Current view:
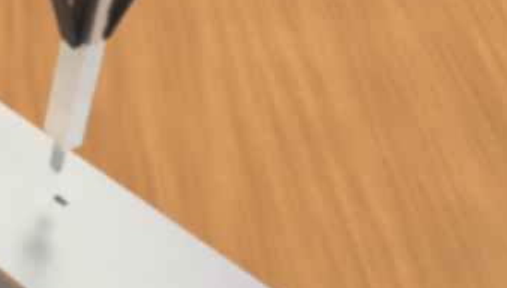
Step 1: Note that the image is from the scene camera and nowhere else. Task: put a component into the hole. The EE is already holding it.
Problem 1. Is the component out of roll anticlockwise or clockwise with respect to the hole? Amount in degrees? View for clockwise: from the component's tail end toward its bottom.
Hard to tell from this view: somewhere between 26.0° clockwise and 5.0° anticlockwise. A closer look or another angle would help.
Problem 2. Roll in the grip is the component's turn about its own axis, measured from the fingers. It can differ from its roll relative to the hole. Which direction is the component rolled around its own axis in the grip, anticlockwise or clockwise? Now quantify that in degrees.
Unclear from this view: probably between 26.0° clockwise and 5.0° anticlockwise. A closer look or another angle would help.
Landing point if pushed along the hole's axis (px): (49, 194)
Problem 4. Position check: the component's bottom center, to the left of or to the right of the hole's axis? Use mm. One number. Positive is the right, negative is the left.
-2.9
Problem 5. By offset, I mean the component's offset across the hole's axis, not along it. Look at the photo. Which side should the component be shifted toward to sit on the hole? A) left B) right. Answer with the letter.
B
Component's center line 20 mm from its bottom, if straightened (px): (68, 107)
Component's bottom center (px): (55, 169)
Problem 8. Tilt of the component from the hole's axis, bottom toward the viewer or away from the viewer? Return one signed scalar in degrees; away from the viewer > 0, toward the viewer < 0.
+0.7
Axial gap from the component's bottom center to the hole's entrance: 9.1 mm
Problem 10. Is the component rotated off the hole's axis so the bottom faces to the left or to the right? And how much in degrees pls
Left, 0.3°
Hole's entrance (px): (60, 200)
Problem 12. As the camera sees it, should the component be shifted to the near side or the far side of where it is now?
the near side
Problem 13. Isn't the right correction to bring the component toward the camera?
Yes
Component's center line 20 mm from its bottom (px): (68, 108)
